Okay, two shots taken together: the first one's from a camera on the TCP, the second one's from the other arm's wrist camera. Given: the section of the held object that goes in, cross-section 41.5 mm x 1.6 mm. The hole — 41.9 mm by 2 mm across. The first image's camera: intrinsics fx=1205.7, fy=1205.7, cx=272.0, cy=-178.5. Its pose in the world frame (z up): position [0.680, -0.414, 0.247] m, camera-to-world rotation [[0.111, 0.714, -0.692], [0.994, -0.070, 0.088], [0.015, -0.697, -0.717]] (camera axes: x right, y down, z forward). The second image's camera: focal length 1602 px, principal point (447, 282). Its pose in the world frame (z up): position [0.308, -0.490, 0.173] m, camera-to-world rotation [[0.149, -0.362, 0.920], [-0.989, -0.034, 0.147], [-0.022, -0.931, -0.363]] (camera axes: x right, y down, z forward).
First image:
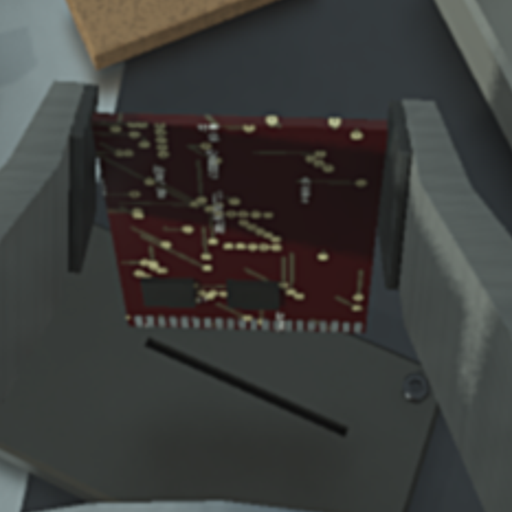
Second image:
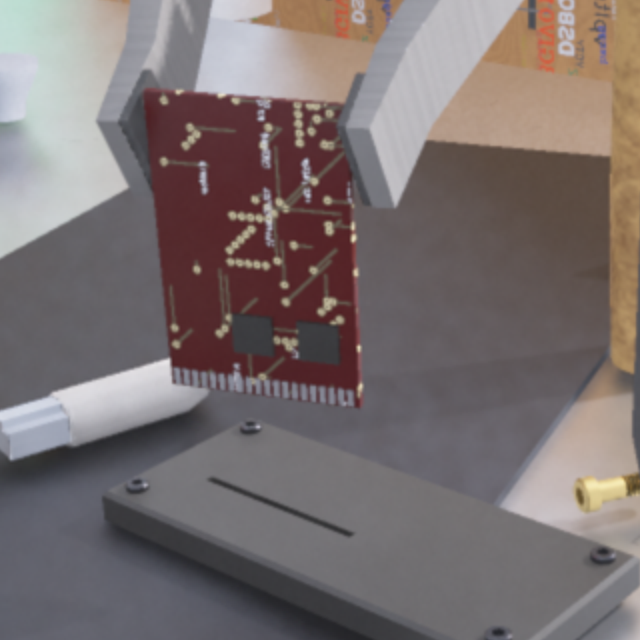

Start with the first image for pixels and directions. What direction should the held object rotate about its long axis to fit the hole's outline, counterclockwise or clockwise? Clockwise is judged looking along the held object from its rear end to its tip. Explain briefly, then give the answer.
Across its tip, its midline runs from (130, 321) to (364, 328)
Matched to the hole, that would run from (142, 281) to (357, 371)
So it's rolled about 21° counterclockwise
=> Clockwise
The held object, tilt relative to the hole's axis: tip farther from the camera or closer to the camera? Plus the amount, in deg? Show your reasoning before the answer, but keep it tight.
If it were straight, the held object would be seen about 22° from end-on
It's seen about 24° from end-on
Its rear end leans 24 - 22 = 2° farther from the camera, so its tip points closer to the camera
=> 2° closer
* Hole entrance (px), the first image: (244, 385)
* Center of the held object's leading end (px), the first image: (246, 325)
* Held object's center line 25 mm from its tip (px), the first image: (244, 255)
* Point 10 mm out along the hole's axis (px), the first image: (244, 366)
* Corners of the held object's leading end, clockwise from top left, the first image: (130, 317), (364, 324), (364, 333), (129, 326)
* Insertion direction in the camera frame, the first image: [-0.01, 0.70, 0.72]
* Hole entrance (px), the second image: (278, 505)
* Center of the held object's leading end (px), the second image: (266, 394)
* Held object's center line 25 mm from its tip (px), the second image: (258, 283)
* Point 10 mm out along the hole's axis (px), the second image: (275, 463)
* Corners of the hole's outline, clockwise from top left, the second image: (205, 480), (212, 476), (355, 533), (349, 537)
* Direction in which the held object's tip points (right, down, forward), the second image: [0.02, 0.91, 0.41]
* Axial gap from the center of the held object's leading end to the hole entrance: 26.3 mm
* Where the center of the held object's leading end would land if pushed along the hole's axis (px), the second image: (274, 507)
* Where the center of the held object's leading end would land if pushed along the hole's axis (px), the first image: (247, 380)
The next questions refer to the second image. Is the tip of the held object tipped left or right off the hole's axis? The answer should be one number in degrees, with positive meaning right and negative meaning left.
0
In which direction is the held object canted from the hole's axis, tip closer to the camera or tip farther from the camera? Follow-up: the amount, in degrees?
3° farther
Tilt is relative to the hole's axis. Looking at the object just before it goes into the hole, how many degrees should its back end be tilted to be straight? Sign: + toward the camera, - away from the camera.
-3°
